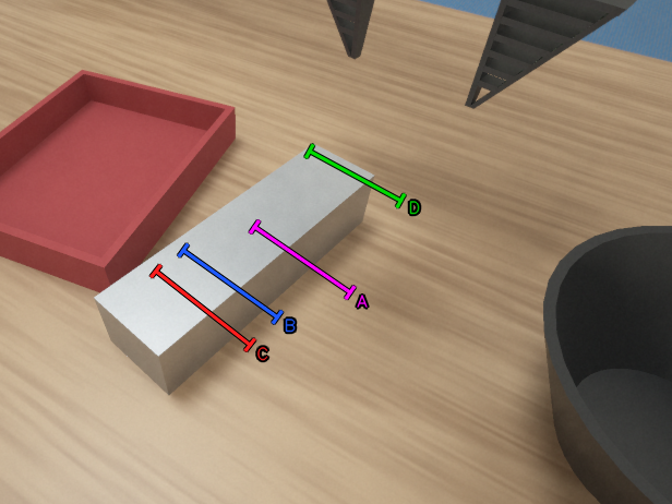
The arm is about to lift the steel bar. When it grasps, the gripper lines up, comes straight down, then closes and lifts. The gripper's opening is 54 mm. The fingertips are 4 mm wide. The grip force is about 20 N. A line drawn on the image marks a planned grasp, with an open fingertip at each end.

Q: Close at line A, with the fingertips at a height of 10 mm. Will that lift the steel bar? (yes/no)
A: no
